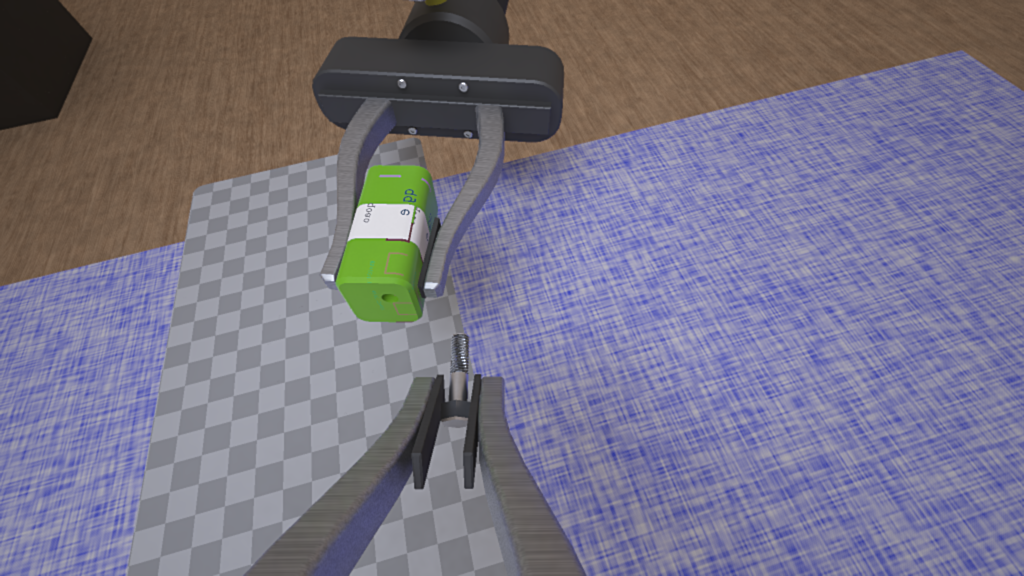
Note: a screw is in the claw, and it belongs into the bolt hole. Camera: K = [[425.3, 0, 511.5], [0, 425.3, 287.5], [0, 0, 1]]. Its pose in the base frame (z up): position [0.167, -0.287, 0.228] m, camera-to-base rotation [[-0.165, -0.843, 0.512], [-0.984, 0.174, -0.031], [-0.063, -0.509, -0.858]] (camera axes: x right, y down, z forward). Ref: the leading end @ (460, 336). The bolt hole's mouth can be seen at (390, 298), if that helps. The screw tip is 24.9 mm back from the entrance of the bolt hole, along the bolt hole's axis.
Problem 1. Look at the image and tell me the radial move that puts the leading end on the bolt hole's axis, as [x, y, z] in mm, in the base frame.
[5.3, 32.6, -15.2]
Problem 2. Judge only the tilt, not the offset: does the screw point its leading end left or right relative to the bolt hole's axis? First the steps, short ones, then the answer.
Leading end at (460, 336)
20 mm back along its center line: (458, 395)
If it were straight, that would be at (455, 395)
The difference has a component of 2.9 px right
At about 3.27 px/mm, that's 2.9 / 3.27 = 0.9 mm
Its back end leans asin(0.9 / 20) = 3° that way, so its leading end points left
Answer: left
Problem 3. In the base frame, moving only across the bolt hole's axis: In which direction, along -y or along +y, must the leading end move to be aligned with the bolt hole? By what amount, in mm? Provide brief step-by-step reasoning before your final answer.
Move right ≈ -26.8 mm, along [-0.18, -0.94, -0.30]
Move to the far side ≈ 24.5 mm, along [0.02, 0.31, -0.95]
y: -26.8 × -0.94 + 24.5 × 0.31 = 32.8 mm
Answer: 32.8 mm +y
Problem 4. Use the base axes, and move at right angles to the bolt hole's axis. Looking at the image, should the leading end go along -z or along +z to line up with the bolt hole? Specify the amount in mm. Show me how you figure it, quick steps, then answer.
Move right ≈ -26.8 mm, along [-0.18, -0.94, -0.30]
Move to the far side ≈ 24.5 mm, along [0.02, 0.31, -0.95]
z: -26.8 × -0.3 + 24.5 × -0.95 = -15.2 mm
Answer: 15.2 mm -z
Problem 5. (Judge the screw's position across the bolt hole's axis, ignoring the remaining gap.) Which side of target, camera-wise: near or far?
Near.
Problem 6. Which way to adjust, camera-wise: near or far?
Far.
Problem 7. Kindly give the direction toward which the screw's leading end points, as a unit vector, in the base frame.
[0.99, -0.13, -0.04]
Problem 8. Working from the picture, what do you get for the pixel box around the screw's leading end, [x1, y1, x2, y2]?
[451, 332, 469, 340]
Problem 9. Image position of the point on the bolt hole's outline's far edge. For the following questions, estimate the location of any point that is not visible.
(389, 302)
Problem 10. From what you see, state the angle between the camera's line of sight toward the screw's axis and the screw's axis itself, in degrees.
63
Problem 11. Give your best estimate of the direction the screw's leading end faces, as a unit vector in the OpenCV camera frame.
[-0.03, -0.84, 0.54]
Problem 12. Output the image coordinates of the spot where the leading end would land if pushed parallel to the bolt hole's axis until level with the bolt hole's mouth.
(466, 274)
